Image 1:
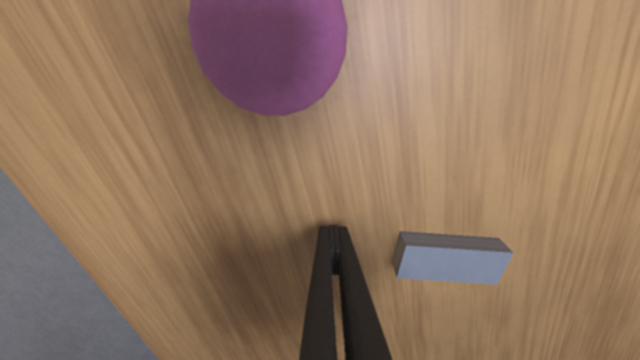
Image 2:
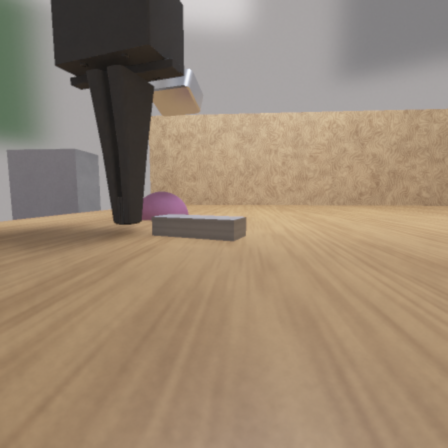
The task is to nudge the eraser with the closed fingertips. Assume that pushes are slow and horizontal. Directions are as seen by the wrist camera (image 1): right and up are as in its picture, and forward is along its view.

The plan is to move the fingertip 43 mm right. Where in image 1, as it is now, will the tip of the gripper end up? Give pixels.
(414, 235)

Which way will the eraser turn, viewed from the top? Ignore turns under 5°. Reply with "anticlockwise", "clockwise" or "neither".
clockwise
